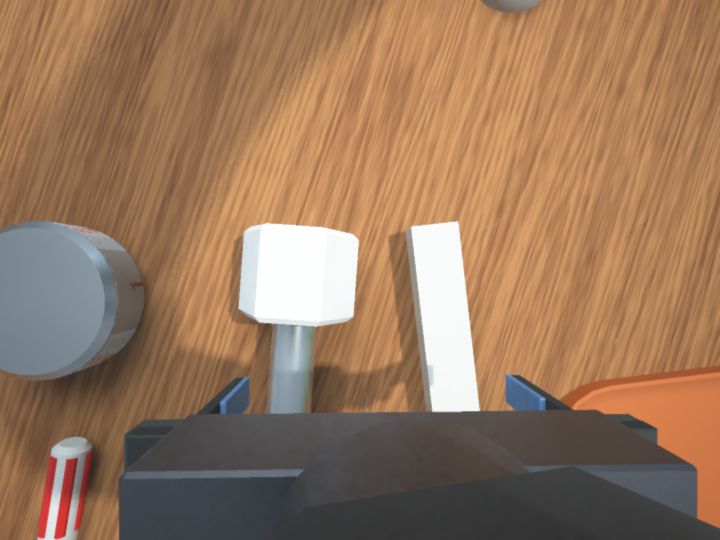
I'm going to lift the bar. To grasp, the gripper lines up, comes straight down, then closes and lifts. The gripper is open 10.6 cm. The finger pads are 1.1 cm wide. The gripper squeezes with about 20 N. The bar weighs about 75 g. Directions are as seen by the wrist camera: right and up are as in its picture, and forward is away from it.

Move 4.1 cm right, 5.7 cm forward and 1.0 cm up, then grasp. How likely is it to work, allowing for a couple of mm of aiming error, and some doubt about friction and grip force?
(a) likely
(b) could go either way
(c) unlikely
b
